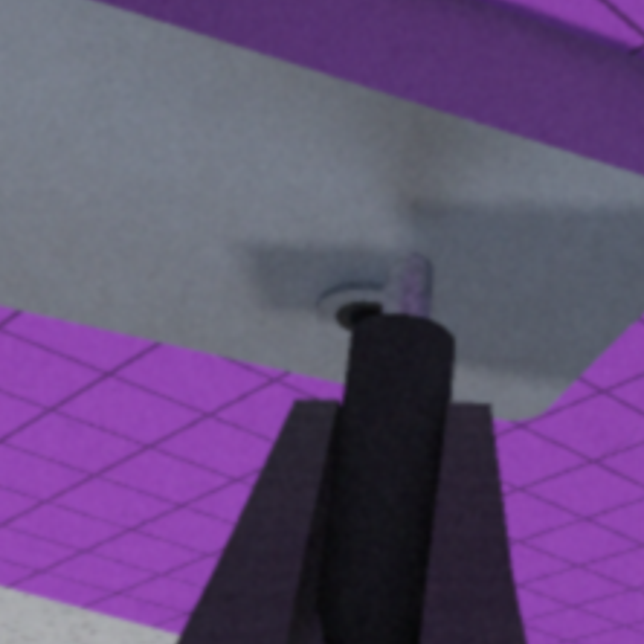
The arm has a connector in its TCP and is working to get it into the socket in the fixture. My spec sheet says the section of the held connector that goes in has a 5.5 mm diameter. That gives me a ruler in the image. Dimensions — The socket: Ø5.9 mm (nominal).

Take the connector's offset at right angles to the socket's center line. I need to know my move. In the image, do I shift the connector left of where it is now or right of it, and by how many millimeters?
Left of it, 4.3 mm
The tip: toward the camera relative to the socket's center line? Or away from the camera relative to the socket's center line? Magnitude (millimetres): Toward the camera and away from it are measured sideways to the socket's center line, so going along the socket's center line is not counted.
21.3 mm toward
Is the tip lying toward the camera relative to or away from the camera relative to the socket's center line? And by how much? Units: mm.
21.3 mm toward
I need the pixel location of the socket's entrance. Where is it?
[370, 319]
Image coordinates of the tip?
[411, 261]
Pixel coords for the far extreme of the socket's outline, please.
[369, 330]
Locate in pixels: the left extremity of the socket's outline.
[347, 317]
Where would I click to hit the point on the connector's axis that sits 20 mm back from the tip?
[396, 411]
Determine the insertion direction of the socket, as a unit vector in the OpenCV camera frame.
[0.01, -0.85, 0.53]
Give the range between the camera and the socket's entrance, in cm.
16.8 cm
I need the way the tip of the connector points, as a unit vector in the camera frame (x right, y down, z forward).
[0.01, -0.85, 0.53]
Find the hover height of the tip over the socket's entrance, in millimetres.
4.3
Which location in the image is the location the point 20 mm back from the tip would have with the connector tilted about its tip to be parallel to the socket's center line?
[396, 411]
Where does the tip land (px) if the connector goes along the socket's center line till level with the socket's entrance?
[414, 231]
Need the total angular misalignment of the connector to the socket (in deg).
0
